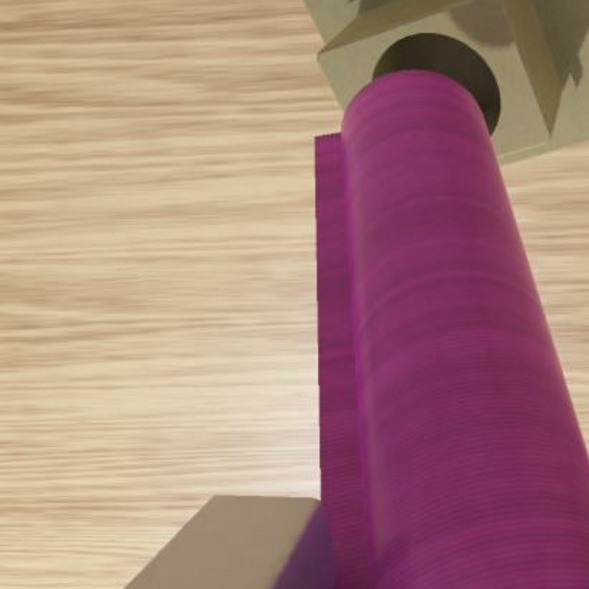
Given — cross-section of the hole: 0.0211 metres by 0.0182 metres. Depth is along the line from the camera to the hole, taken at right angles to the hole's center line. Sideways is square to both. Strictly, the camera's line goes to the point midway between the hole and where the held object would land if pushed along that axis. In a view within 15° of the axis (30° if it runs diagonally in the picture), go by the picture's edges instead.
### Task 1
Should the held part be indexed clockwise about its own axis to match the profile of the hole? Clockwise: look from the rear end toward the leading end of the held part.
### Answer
No
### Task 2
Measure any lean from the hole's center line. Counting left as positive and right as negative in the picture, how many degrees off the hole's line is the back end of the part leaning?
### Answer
-19.7°
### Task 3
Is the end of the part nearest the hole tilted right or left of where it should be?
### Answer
left
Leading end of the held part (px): (414, 133)
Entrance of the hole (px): (436, 98)
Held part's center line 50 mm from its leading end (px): (473, 450)
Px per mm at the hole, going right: 7.5
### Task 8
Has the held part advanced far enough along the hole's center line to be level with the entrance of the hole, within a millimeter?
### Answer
No
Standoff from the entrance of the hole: 12.3 mm
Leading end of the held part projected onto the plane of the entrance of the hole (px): (435, 99)
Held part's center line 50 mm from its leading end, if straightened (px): (257, 396)
